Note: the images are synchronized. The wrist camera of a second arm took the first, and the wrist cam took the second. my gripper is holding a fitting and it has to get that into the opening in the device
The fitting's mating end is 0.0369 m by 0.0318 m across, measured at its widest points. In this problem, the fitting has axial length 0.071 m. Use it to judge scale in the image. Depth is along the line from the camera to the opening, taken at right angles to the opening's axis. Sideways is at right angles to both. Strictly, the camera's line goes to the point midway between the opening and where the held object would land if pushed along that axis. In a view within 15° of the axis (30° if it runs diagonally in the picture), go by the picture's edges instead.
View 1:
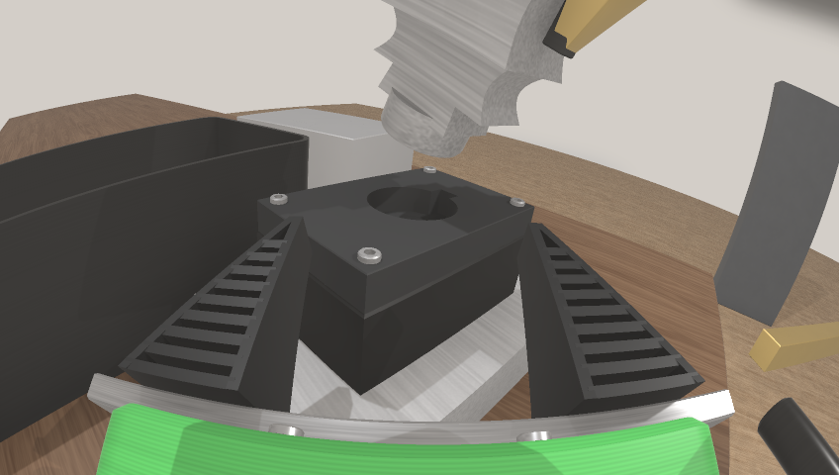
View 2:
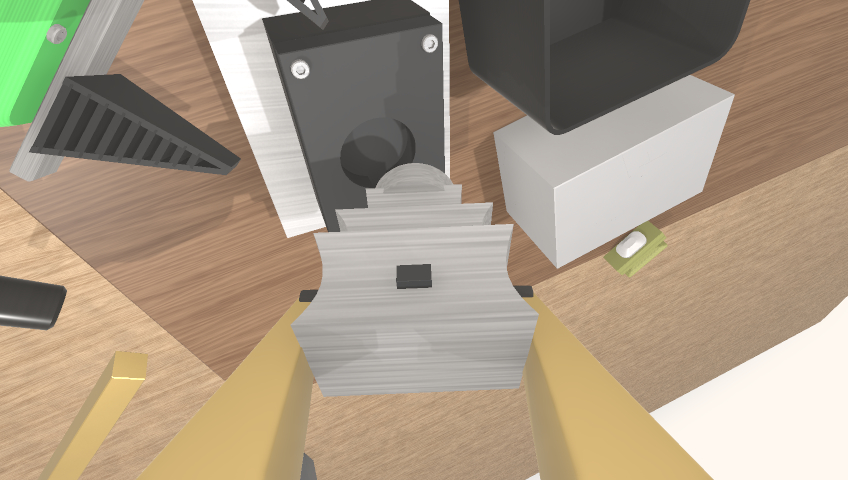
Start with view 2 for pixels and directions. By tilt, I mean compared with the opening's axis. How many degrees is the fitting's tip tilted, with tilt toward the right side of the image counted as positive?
19.1°
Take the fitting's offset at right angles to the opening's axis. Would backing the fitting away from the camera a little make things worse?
Yes
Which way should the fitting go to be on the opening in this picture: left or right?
left
